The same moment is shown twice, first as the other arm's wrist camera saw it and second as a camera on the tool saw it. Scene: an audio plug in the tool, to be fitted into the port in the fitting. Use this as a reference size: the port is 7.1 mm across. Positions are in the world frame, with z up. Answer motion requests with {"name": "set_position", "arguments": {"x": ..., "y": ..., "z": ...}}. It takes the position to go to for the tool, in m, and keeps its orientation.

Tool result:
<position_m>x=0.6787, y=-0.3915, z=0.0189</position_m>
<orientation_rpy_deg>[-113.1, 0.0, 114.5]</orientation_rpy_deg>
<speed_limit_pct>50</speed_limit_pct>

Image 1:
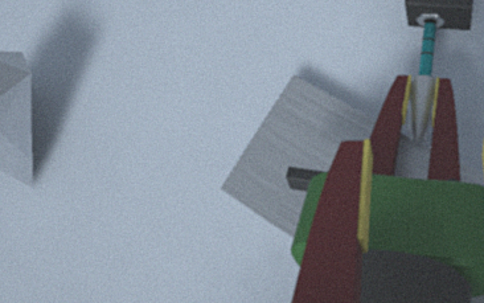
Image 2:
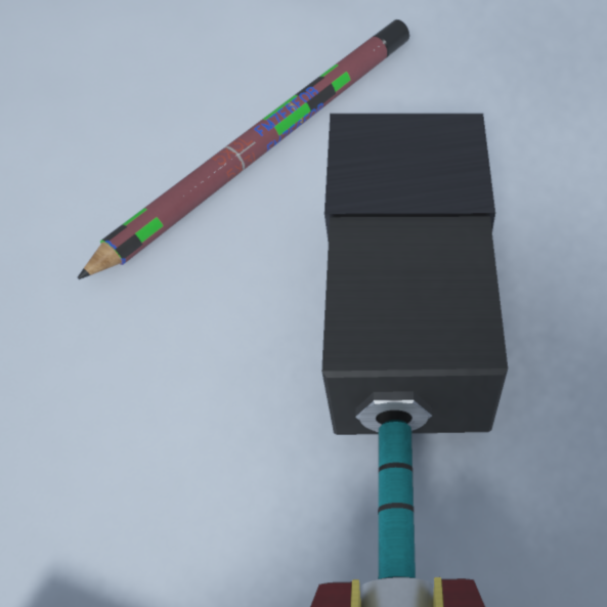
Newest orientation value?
[-113.1, 0.0, 114.5]
